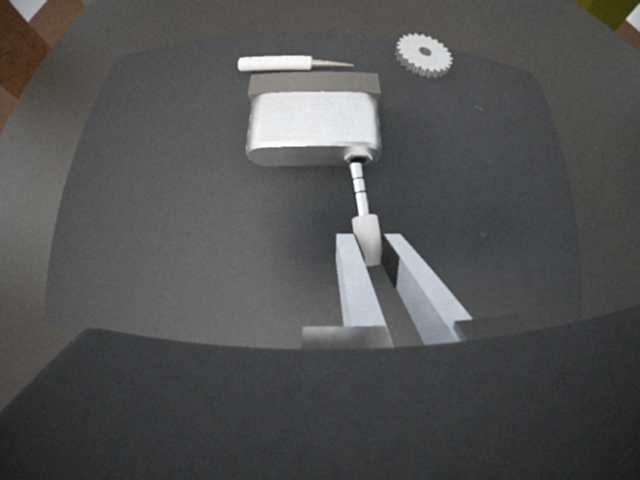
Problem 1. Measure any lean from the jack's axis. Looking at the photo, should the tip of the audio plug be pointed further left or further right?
It should be pointed further right.
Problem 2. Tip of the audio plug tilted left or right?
Left
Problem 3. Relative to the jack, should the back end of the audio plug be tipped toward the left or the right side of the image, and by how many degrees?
Toward the left side, 6.9 degrees
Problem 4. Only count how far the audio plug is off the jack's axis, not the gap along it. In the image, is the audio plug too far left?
Yes
